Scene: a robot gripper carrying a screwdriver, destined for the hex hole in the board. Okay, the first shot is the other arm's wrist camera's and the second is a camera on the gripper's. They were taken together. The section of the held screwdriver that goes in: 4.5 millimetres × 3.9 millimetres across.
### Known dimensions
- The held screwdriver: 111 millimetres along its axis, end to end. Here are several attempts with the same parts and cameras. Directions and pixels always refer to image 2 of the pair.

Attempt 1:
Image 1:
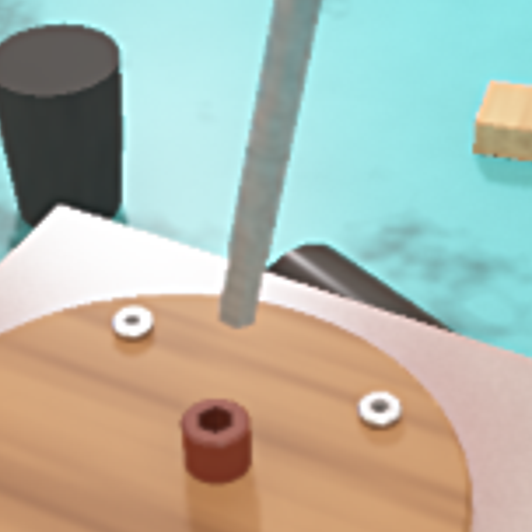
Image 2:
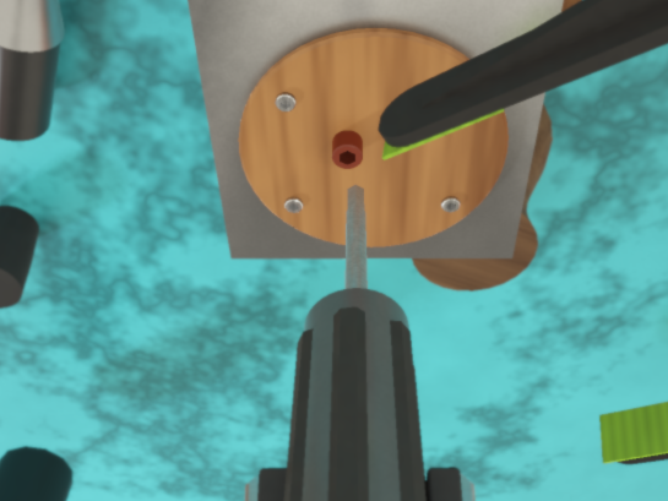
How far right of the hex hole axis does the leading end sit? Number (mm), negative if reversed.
2.1
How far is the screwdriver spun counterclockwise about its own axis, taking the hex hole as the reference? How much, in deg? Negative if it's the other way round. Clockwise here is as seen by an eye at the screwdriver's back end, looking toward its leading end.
0
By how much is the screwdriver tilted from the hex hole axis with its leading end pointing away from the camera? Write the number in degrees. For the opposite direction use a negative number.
12
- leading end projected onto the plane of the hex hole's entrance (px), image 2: (355, 142)

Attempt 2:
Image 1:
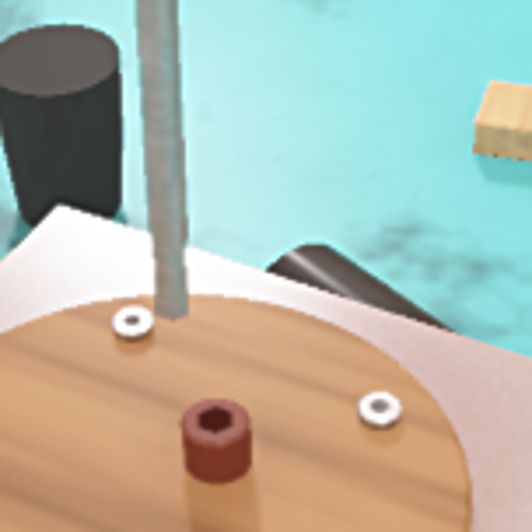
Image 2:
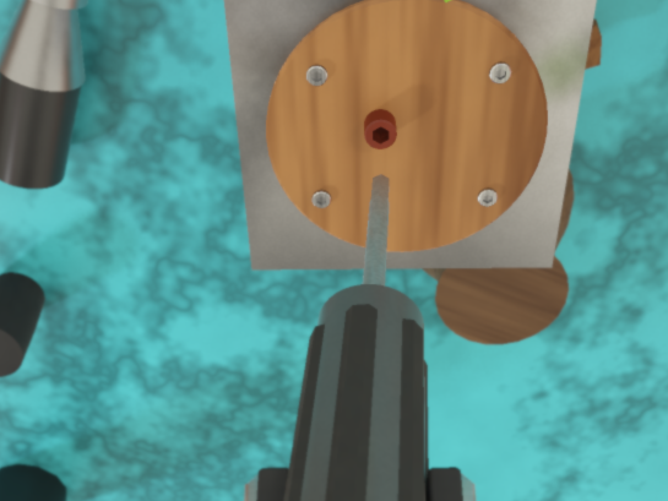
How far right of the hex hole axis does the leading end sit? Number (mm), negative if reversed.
-0.6
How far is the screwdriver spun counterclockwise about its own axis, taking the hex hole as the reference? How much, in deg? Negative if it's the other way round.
0
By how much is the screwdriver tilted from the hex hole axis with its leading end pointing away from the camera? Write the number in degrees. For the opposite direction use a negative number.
-1
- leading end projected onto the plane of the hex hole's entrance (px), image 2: (379, 153)

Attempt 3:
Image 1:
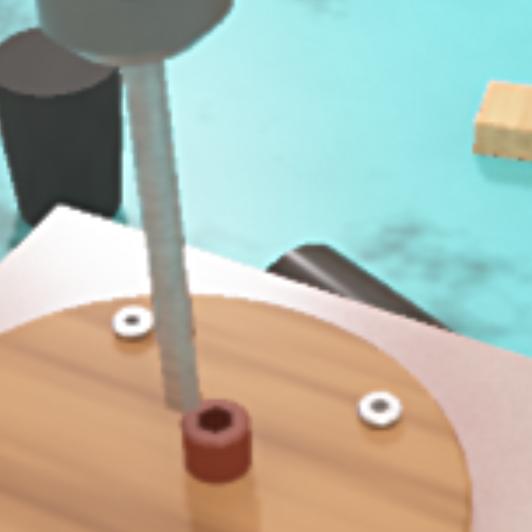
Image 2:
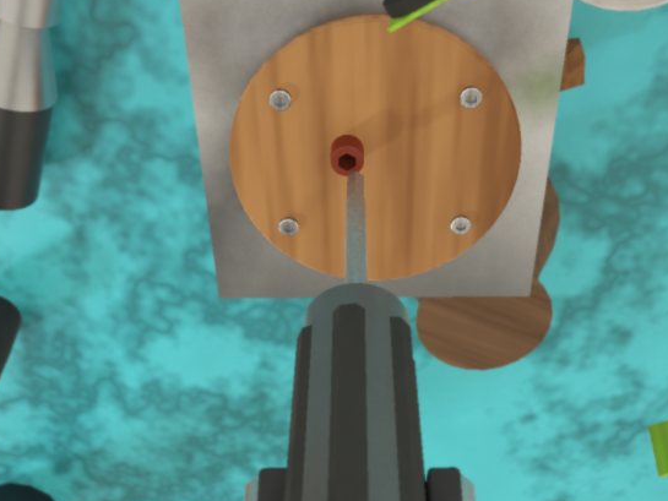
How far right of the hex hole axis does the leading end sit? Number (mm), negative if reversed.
2.0
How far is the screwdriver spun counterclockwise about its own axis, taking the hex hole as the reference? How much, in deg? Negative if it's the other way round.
0
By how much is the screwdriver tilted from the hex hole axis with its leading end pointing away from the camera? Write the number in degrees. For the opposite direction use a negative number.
-2
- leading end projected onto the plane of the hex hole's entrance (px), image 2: (355, 172)

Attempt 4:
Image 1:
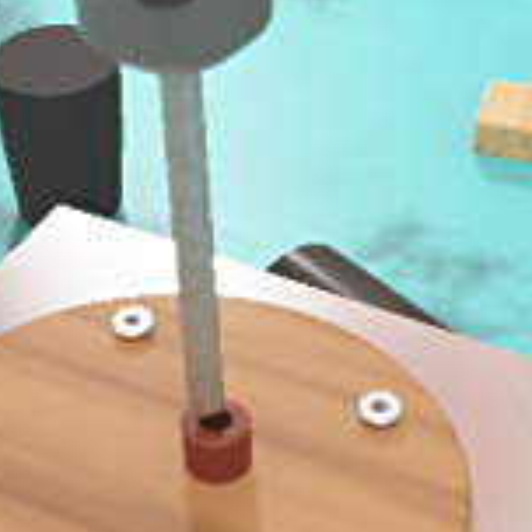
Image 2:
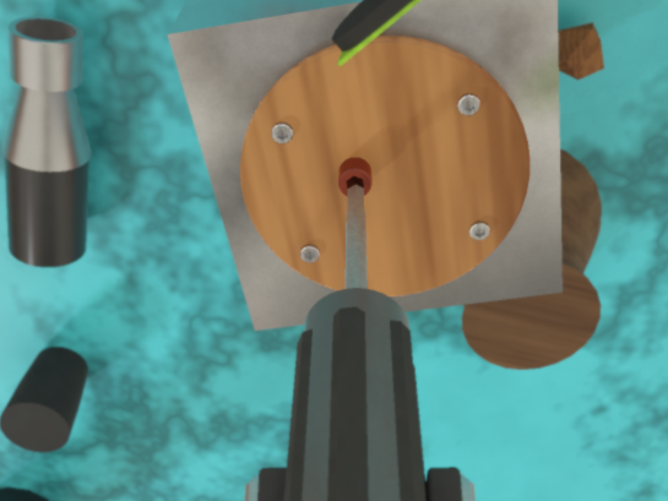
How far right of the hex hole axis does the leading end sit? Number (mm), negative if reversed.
0.2
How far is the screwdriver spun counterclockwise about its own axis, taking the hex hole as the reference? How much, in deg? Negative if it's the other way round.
-9
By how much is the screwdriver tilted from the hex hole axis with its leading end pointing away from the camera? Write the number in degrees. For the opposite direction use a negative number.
0
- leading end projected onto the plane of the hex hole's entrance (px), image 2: (355, 188)

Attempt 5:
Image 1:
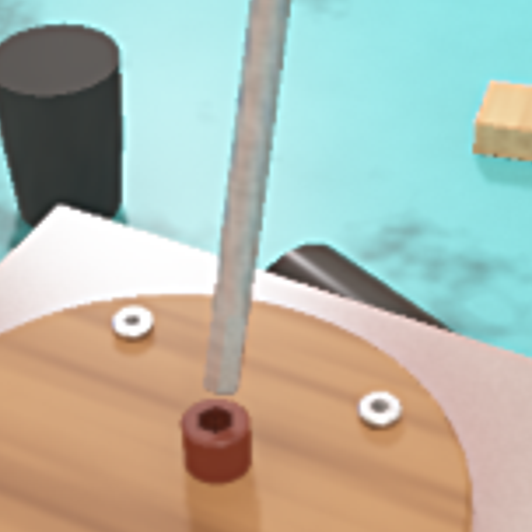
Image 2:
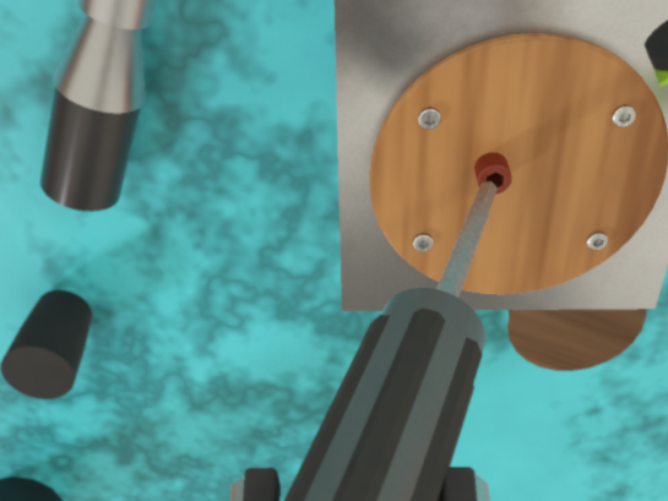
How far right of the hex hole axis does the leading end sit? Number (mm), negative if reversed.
-1.8
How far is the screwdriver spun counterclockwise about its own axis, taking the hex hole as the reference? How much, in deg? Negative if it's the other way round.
-13
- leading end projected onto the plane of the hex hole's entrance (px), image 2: (486, 181)

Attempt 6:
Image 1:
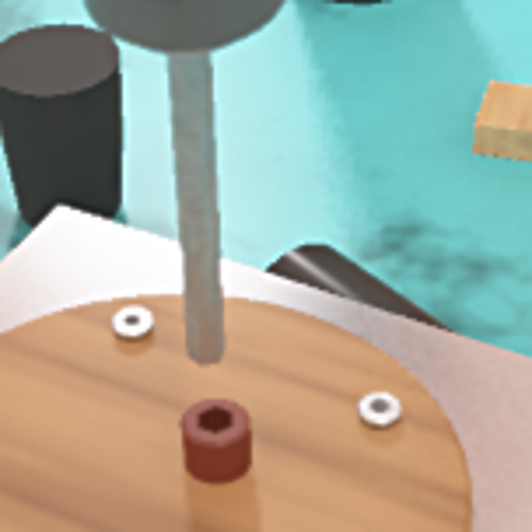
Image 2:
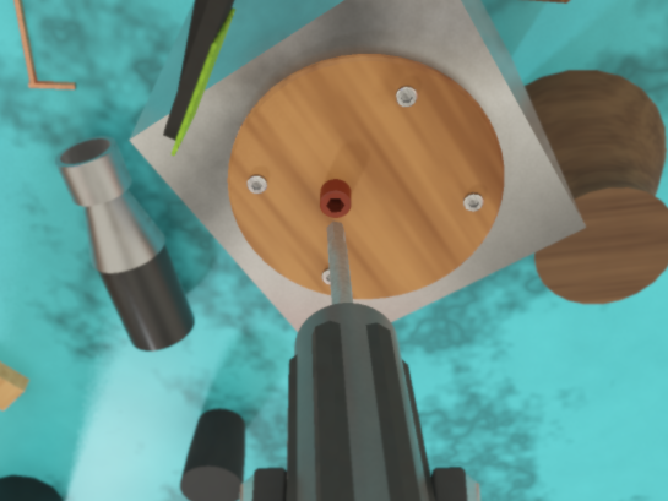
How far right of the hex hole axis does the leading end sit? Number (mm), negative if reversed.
0.1
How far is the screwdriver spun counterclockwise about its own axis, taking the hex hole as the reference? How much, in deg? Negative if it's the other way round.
-15
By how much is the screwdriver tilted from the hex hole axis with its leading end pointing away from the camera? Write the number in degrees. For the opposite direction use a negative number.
7
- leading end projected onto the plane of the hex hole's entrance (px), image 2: (335, 208)
